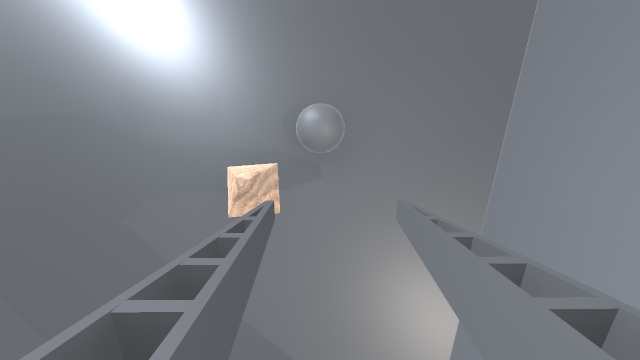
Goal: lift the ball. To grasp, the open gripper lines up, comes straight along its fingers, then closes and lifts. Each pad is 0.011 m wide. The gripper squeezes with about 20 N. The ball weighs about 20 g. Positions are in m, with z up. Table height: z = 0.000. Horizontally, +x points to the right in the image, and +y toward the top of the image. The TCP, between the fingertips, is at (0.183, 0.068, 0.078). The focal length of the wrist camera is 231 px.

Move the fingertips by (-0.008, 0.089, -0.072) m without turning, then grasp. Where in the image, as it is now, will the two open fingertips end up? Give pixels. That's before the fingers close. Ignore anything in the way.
(282, 112) and (355, 112)

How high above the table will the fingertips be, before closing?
0.006 m

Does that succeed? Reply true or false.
true
